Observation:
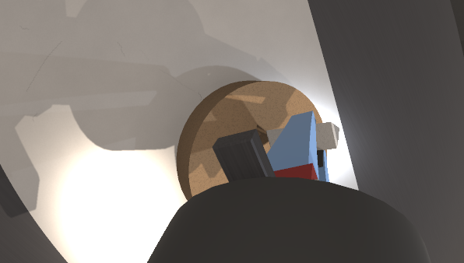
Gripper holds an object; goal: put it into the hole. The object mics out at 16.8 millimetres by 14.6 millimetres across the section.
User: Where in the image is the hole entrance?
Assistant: (262, 137)
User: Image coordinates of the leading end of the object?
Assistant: (271, 140)
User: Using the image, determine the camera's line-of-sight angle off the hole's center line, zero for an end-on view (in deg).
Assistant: 34°
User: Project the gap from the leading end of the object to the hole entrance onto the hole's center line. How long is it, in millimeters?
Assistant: 13 mm
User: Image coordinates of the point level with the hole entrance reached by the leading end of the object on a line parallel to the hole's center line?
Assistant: (261, 137)
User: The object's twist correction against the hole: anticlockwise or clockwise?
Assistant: The twist correction is clockwise.
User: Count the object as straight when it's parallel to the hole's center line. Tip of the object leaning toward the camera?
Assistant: Yes
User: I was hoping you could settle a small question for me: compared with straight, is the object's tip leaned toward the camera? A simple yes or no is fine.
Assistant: Yes
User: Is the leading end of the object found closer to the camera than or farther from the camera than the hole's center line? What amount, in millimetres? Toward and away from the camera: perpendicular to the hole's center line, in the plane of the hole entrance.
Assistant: closer, 1 mm
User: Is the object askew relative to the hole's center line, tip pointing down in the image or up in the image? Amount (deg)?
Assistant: down, 21°
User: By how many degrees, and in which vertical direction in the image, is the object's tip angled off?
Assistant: 21° down
